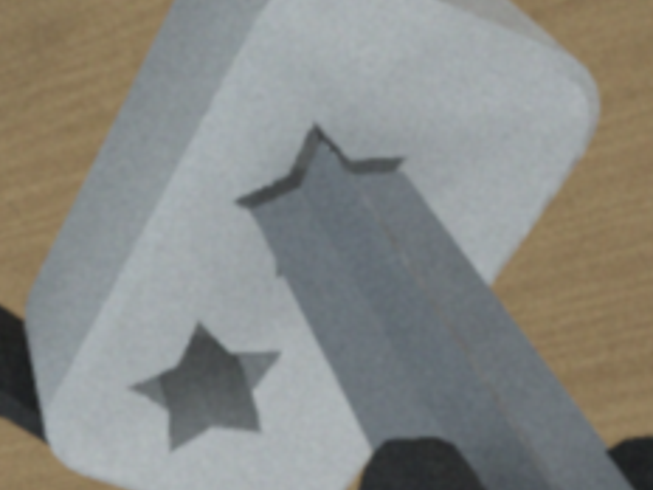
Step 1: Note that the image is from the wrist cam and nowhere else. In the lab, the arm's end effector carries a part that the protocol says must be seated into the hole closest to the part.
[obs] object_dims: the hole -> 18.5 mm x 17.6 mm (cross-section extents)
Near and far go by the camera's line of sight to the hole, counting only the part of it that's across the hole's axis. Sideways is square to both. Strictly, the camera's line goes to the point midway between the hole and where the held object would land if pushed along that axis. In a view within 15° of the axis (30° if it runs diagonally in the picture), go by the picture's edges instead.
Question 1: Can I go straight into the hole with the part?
Yes. It's lined up and straight, so guide it straight in.
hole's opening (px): [321, 205]
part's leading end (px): [327, 212]
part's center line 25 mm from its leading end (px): [392, 320]
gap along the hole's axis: 2 mm
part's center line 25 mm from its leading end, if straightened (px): [392, 320]
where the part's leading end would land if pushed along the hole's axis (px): [323, 205]
